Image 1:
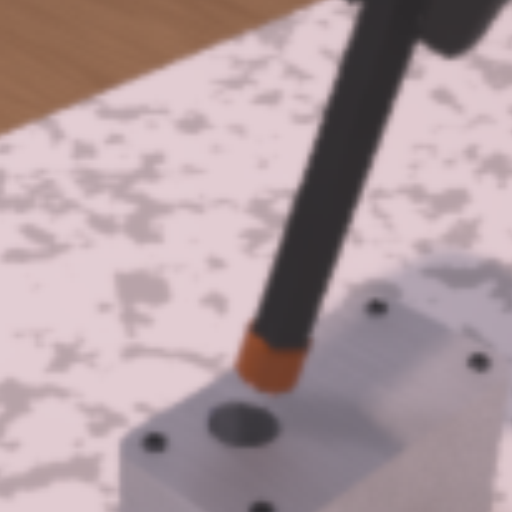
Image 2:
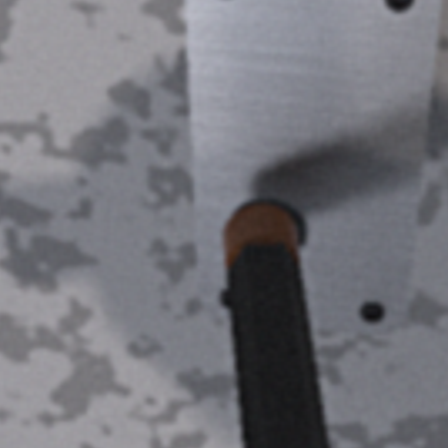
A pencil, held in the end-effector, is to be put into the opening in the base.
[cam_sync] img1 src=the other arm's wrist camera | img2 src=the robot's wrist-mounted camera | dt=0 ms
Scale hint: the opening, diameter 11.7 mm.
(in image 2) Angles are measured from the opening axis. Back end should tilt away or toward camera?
away

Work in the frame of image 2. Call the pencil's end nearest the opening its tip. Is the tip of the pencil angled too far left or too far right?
Too far left

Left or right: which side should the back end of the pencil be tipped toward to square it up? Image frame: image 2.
Left

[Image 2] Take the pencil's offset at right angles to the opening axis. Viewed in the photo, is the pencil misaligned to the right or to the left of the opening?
Left

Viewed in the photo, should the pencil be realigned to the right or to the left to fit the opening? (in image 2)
Right

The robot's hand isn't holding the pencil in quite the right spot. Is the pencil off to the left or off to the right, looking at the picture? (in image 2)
It's off to the left.

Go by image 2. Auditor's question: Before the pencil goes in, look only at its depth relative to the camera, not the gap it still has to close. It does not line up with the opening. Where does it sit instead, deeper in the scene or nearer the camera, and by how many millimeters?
Nearer the camera, 5.1 mm

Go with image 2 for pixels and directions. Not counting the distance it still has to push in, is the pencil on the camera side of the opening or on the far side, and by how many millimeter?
On the camera side, 5.1 mm.
